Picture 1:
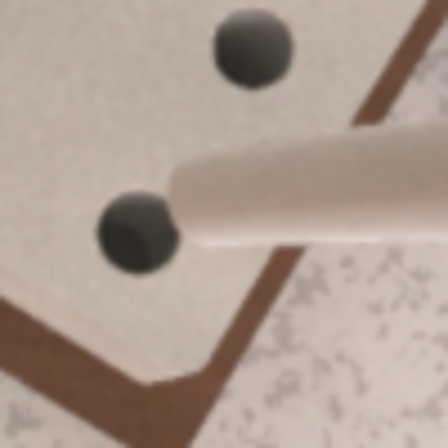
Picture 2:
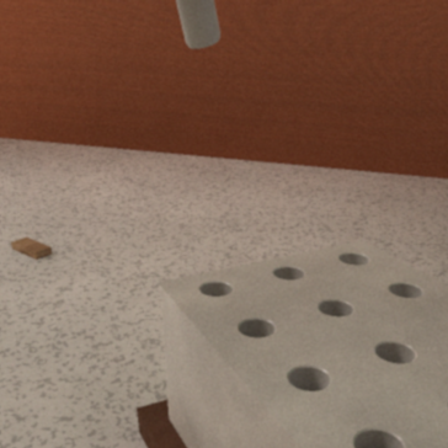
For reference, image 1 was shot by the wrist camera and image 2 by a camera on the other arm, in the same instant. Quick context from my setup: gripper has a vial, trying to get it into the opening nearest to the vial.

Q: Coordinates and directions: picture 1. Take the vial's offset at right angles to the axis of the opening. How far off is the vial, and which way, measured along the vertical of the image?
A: 2.7 mm toward the bottom
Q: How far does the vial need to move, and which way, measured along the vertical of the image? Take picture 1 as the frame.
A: 2.7 mm toward the top
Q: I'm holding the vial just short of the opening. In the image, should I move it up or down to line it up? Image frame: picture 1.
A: up
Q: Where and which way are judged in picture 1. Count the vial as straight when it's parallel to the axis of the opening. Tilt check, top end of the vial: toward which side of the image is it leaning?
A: Right
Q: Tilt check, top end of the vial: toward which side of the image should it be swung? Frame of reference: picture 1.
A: Left
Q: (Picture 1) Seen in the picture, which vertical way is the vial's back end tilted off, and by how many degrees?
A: Down, 3.2°
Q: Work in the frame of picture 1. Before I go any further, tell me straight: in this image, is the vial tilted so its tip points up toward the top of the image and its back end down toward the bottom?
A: Yes
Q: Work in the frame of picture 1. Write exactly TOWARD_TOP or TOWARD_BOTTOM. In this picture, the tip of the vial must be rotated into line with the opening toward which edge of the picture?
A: TOWARD_BOTTOM
